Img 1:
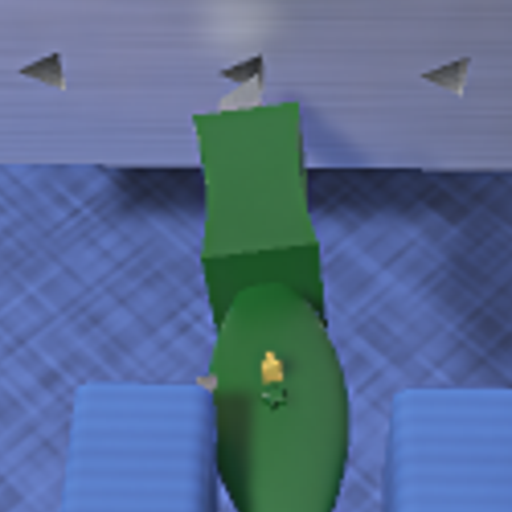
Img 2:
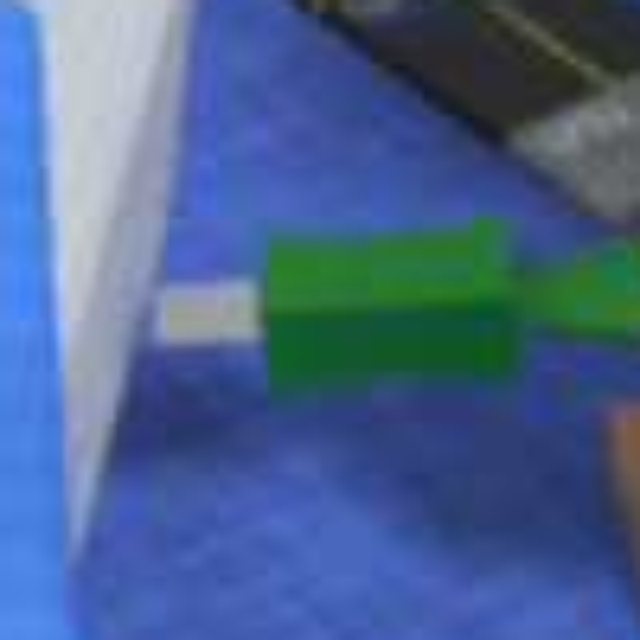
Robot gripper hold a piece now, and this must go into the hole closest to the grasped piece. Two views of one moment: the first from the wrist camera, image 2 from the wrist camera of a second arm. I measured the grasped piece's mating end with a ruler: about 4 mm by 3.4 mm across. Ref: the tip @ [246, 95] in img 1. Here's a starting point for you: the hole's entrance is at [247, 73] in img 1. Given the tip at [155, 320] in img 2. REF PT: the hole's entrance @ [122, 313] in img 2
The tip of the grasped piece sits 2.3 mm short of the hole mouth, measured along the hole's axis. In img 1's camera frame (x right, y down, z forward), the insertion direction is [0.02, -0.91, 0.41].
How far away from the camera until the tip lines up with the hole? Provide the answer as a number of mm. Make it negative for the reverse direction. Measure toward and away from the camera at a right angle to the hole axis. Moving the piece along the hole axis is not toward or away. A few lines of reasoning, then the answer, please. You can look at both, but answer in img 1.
Img 1: tip at [246, 95], hole at [247, 73]
Img 2: tip at [155, 320], hole at [122, 313]
Let g be the gap along the axis, d the offset away from img 1's camera, and s the offset to the right in img 1
s ≈ 0.0 mm
In img 1 it looks 1.7 mm out along the axis: 0.73 g + 0.68 d = 1.7
In img 2 it looks 2.3 mm out along the axis: 1.0 g + 0.05 d + 0.06 s = 2.3
Solving: g = 2.3 mm, d = 0.0 mm
So: 0.0
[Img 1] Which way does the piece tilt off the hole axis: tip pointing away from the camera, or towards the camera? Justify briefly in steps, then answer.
If it were straight, the piece would be seen about 48° from end-on
It's seen about 35° from end-on
Its back end leans 48 - 35 = 13° towards the camera, so its tip points away from the camera
So: Away
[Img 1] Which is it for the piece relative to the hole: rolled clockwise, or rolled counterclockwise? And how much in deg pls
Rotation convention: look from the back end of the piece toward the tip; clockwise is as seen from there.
Unclear from this view: probably between 16 deg clockwise and 12 deg counterclockwise. A closer look or another angle would help.
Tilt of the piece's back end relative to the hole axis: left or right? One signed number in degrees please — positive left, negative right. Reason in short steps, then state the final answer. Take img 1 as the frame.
Tip at [246, 95]
30 mm back along its center line: [272, 359]
If it were straight, that would be at [232, 417]
The difference has a component of 36.6 px right
At about 14.25 px/mm, that's 36.6 / 14.25 = 2.6 mm
Its back end leans asin(2.6 / 30) = 5° that way, so its tip points left
So: -5
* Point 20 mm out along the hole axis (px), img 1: [238, 275]
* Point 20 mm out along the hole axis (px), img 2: [419, 365]
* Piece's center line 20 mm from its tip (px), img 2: [457, 300]
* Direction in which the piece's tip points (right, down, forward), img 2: [-0.95, 0.07, 0.31]
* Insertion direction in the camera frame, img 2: [-0.96, -0.17, 0.24]
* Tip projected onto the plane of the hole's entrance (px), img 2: [122, 314]
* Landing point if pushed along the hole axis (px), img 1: [247, 74]
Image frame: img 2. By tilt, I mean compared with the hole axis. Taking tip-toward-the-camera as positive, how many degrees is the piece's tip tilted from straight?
-4 degrees
